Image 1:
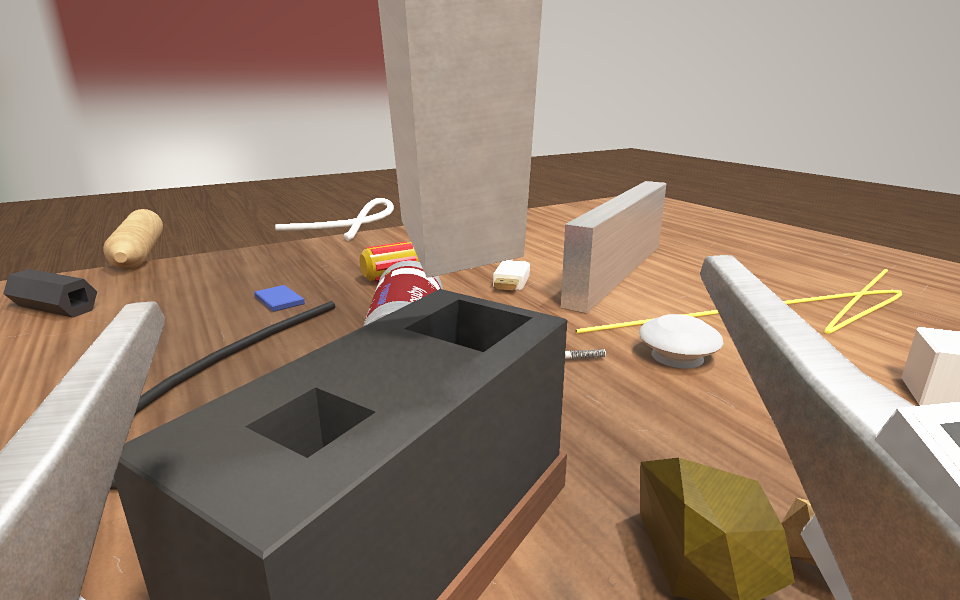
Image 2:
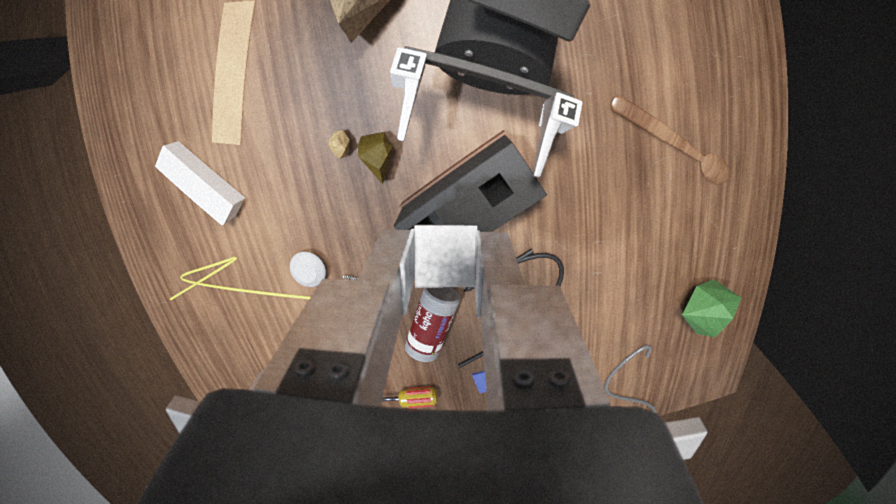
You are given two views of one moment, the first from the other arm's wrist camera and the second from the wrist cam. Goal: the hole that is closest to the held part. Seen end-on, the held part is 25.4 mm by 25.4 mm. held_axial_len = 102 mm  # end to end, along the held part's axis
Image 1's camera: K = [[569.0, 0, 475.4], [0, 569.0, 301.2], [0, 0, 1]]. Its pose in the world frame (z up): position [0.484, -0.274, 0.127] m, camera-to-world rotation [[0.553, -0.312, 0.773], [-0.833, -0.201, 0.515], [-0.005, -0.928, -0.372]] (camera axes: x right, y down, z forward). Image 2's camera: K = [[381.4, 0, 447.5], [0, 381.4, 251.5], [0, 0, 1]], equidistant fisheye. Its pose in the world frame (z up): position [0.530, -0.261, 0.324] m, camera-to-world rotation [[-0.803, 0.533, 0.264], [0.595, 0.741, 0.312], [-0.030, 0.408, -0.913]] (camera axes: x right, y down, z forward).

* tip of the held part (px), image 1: (460, 240)
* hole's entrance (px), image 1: (469, 323)
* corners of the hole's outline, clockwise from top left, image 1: (403, 328), (458, 299), (533, 317), (483, 352)
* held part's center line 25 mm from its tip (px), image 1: (458, 153)
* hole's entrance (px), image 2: (430, 235)
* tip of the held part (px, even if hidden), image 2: (433, 244)
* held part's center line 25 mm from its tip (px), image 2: (435, 246)
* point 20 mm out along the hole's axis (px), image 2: (428, 245)
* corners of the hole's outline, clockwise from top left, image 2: (405, 231), (434, 211), (456, 238), (427, 257)
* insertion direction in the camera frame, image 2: [0.03, -0.41, 0.91]
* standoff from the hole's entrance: 25.8 mm
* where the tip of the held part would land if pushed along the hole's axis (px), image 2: (435, 230)
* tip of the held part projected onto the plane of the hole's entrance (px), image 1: (461, 329)
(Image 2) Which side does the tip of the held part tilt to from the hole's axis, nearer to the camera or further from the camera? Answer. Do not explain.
further
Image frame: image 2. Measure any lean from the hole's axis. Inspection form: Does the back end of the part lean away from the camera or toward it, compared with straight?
The back end leans 21° toward the camera.
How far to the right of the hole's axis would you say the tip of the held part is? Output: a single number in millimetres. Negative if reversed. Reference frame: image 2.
2.9
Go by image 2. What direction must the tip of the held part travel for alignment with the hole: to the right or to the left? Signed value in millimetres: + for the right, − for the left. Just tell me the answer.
-2.9
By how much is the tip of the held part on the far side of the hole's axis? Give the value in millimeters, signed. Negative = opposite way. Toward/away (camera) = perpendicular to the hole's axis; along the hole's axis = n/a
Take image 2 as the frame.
-4.2
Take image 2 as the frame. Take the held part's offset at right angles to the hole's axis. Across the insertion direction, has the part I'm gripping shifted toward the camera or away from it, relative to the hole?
It has shifted toward the camera.
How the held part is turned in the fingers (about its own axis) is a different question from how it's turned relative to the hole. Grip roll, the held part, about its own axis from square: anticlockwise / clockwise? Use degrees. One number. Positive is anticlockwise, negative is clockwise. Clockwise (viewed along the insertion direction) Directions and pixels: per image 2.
1
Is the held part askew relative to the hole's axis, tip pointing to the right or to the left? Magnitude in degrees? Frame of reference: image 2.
3° left
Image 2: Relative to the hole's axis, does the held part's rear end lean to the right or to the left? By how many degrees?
3° right
